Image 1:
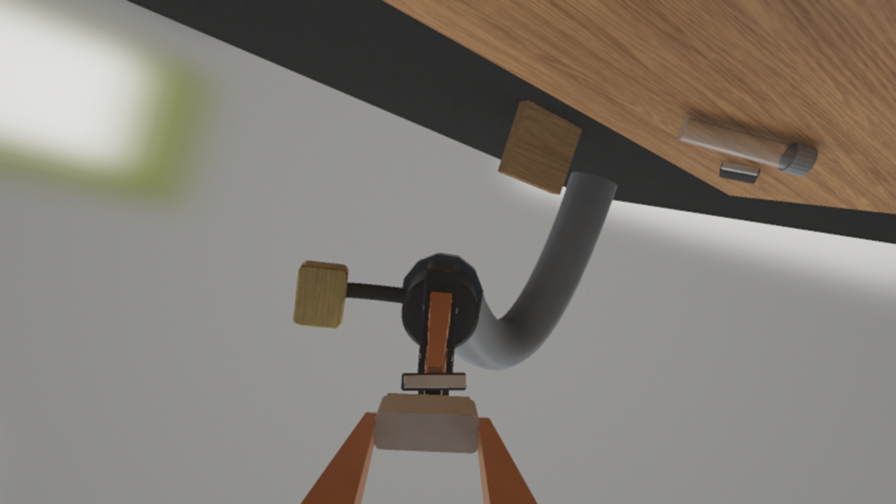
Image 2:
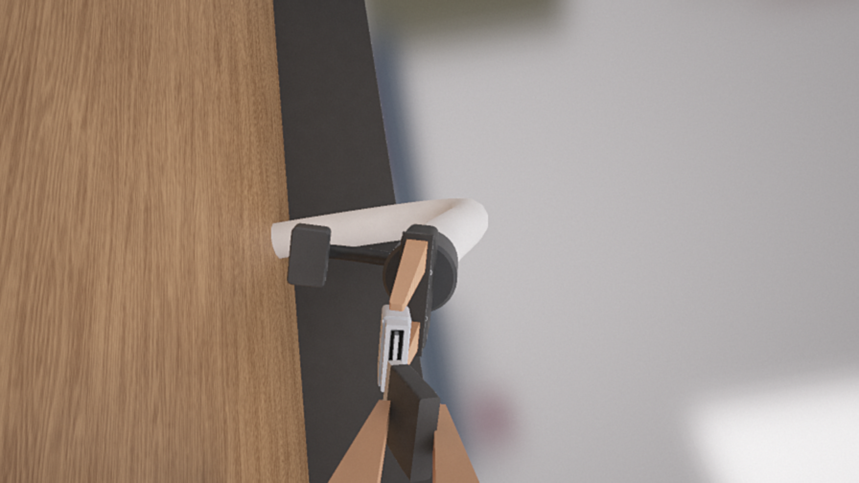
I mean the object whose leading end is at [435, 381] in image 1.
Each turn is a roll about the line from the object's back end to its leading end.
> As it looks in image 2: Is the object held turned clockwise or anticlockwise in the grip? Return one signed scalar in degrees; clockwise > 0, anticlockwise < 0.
+3
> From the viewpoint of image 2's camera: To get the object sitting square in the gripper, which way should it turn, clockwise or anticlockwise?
anticlockwise
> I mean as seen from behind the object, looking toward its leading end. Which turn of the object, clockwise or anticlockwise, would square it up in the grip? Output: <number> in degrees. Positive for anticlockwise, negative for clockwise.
+3
